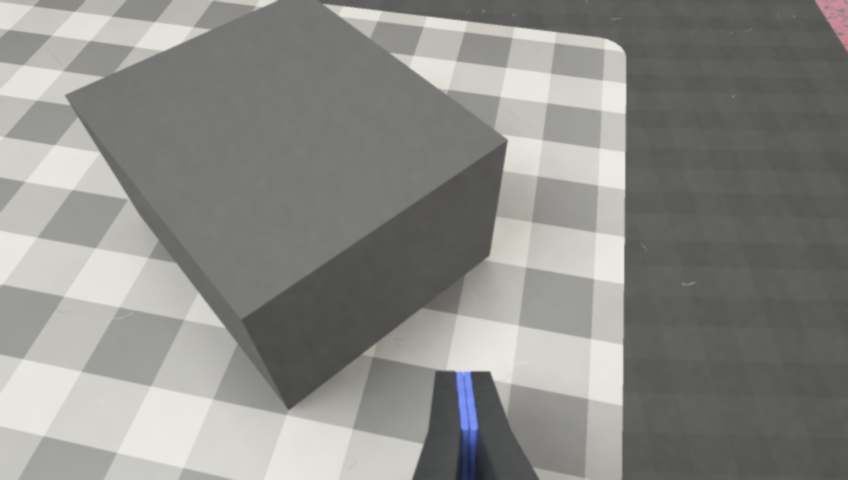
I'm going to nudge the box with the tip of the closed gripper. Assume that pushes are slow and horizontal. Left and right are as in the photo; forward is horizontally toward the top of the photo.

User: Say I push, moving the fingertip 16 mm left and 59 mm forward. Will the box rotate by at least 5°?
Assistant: Yes
